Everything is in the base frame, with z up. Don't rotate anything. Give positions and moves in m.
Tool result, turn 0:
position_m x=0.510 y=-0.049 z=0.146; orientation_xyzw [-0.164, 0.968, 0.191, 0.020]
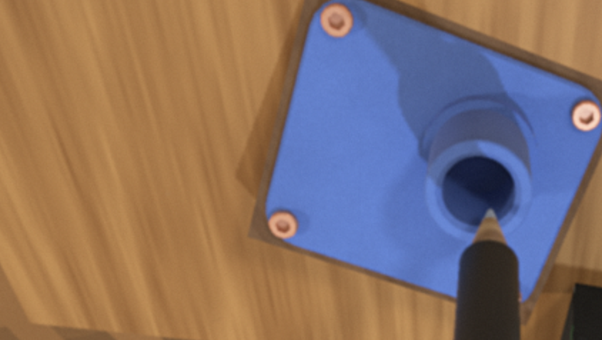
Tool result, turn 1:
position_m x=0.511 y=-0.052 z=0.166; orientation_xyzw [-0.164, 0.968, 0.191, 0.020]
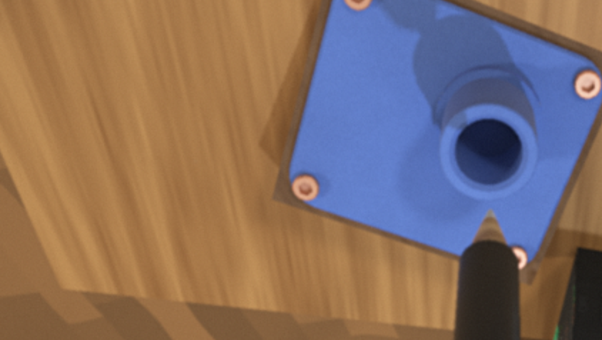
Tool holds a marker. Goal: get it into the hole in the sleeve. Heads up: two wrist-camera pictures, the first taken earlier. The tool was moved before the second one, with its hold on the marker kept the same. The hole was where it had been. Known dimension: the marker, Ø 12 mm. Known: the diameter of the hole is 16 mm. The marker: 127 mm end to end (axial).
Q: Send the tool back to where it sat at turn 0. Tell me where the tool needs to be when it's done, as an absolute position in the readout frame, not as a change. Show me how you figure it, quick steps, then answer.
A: Now at x=0.511 y=-0.052 z=0.166
Move by x=-0.001 y=0.003 z=-0.020
x: 0.511 - 0.001 = 0.510
y: -0.052 + 0.003 = -0.049
z: 0.166 - 0.020 = 0.146
Final answer: x=0.510 y=-0.049 z=0.146
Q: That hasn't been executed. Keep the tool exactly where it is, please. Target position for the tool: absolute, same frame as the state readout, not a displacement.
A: x=0.511 y=-0.052 z=0.166
